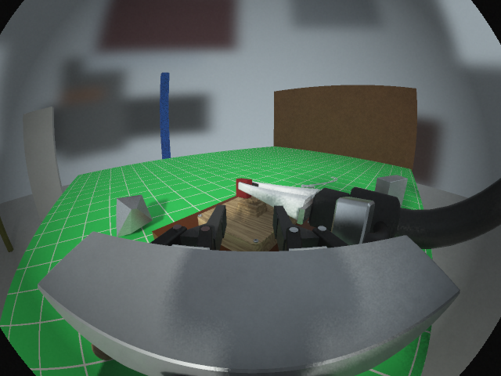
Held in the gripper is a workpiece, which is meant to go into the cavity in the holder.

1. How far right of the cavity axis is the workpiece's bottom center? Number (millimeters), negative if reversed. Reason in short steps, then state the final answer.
Bottom at (243, 197), cavity at (251, 201)
Gap along the axis ≈ 1.4 mm
Pushed straight in, it lands at (243, 197)
Its miss has a component of 8.2 px left
Scale that way ≈ 0.69 px/mm
Offset = 8.2 / 0.69 = 11.9 mm
=> -11.9
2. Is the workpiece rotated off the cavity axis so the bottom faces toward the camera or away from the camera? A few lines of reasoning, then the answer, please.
If it were straight, the workpiece would be seen about 68° from end-on
It's seen about 76° from end-on
Its top leans 76 - 68 = 8° away from the camera, so its bottom points toward the camera
=> toward
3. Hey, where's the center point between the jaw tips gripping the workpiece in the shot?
(242, 184)
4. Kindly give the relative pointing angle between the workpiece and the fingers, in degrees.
96°
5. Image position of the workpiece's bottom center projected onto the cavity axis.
(251, 200)
